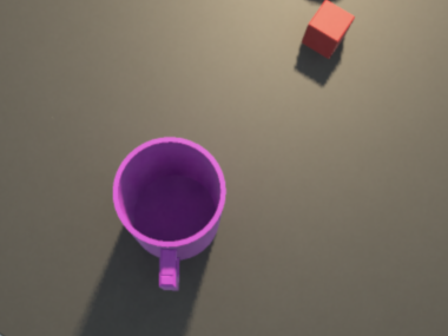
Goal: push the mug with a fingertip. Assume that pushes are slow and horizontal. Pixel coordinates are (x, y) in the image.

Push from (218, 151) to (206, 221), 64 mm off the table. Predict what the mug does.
It slides, and turns clockwise by about 35° (seen from above).
